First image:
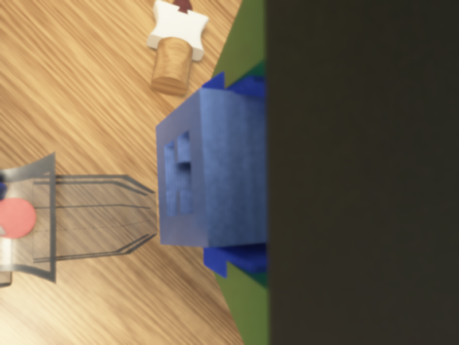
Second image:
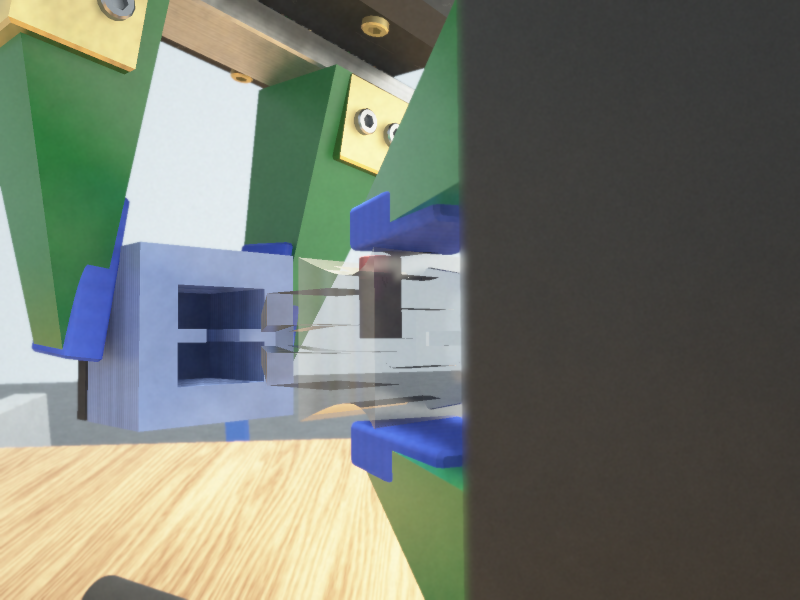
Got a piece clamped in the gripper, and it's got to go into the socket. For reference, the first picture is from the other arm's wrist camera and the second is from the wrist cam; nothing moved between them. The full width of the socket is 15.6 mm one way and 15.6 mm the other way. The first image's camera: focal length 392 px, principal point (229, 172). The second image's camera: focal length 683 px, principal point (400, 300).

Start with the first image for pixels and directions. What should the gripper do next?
Shift the piece 7 mm toward the top of the picture. Then guide it straight in.
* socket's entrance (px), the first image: (177, 176)
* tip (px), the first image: (151, 214)
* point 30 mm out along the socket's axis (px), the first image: (7, 177)
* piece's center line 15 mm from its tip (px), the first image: (68, 218)
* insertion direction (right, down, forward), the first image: [0.89, 0.00, 0.45]
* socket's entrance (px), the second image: (223, 335)
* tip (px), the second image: (281, 338)
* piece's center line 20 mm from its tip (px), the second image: (365, 338)
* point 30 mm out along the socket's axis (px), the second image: (347, 334)
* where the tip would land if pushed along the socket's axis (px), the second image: (261, 338)
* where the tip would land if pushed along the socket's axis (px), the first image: (177, 212)
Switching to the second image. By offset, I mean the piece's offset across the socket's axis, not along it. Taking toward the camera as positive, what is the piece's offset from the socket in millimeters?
-7 mm
